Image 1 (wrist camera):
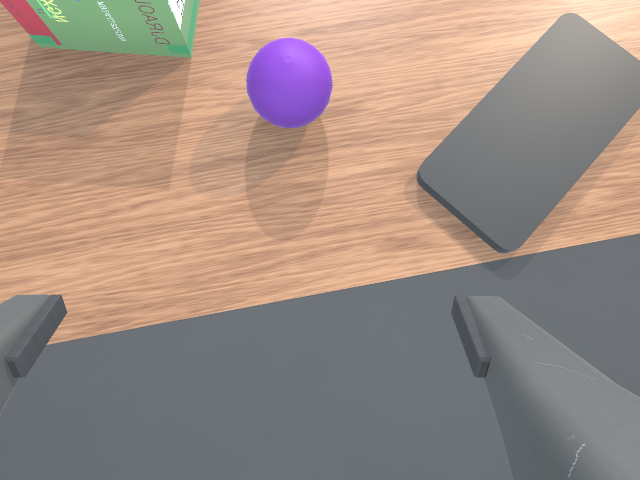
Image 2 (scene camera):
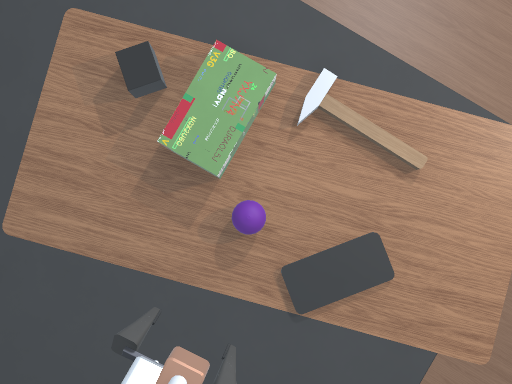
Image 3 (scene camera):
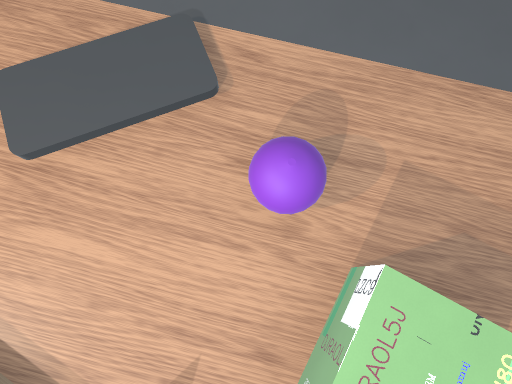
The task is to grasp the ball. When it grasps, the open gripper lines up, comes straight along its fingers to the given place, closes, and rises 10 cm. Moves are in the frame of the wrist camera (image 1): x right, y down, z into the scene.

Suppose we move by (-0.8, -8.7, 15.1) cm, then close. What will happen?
It's held firmly, and lifts cleanly.
